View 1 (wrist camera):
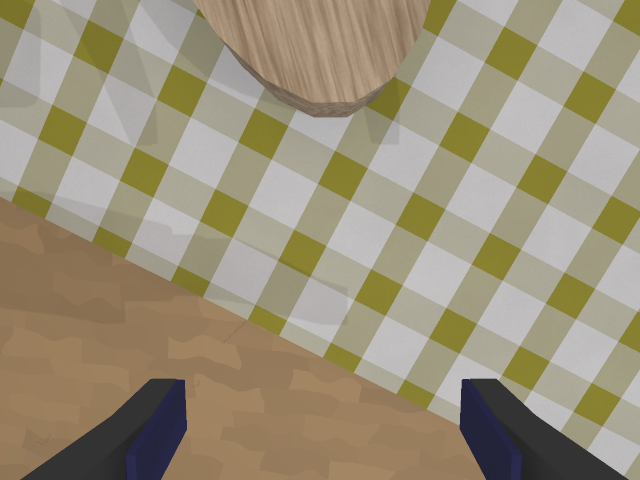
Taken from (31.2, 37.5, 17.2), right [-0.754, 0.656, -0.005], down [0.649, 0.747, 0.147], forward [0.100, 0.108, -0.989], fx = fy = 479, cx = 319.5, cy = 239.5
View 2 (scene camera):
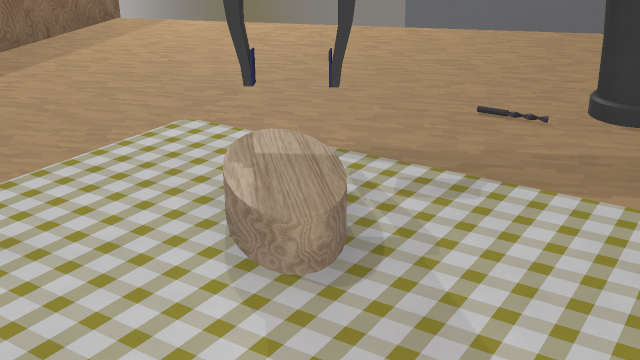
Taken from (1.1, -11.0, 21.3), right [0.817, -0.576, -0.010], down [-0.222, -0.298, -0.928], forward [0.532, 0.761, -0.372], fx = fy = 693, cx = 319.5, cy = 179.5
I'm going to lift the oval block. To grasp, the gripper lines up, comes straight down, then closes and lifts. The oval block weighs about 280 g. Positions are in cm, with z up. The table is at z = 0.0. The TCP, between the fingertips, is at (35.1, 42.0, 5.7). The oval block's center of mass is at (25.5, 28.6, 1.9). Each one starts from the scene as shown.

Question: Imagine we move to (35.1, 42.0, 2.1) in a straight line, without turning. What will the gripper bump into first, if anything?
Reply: Nothing

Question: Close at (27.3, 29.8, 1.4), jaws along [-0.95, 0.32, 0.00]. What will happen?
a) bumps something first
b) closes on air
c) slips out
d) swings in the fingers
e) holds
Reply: a

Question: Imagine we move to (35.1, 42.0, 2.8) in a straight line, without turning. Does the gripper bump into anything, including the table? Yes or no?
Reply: No
